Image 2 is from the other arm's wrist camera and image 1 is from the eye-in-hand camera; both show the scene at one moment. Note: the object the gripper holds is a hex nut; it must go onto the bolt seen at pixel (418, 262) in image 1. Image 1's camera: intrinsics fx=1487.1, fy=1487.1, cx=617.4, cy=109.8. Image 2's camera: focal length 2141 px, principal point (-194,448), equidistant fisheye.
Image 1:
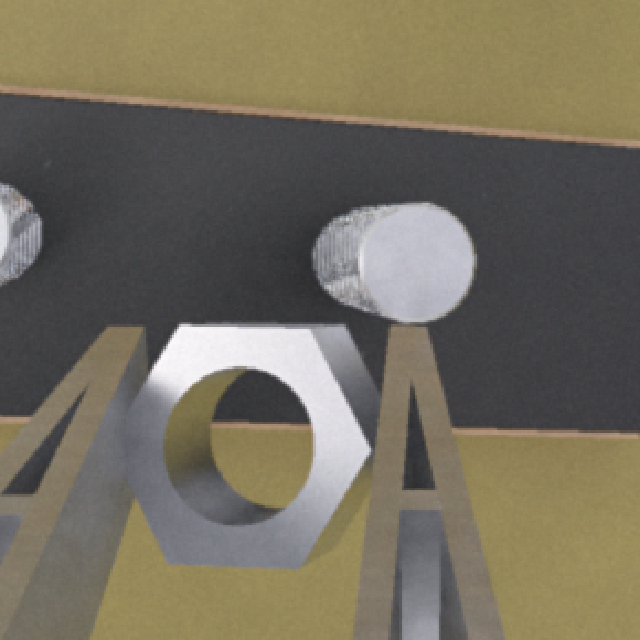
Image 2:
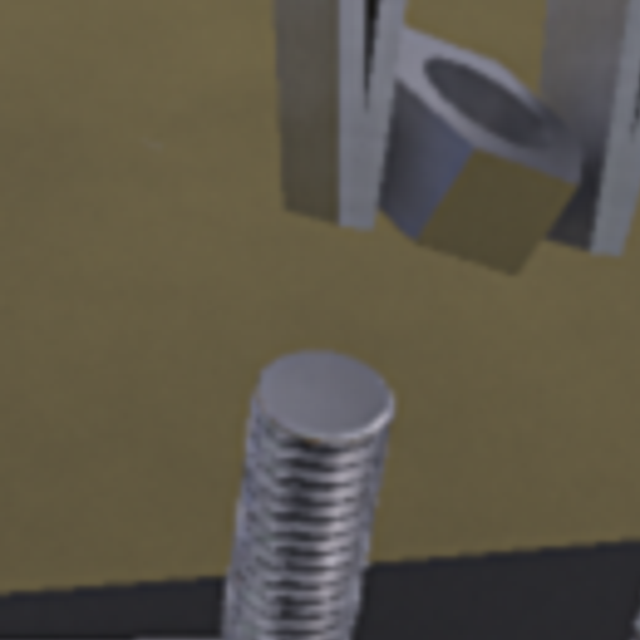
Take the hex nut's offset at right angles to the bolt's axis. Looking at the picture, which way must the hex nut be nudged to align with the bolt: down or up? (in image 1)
Up

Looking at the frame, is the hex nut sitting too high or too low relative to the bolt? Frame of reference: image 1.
Too low

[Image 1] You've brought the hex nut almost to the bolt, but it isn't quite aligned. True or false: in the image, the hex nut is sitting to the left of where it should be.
True

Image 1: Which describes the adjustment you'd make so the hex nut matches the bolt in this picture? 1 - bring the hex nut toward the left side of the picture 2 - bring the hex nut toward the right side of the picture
2

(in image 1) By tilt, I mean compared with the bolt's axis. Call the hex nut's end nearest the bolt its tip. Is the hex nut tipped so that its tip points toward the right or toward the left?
Its tip points toward the right.
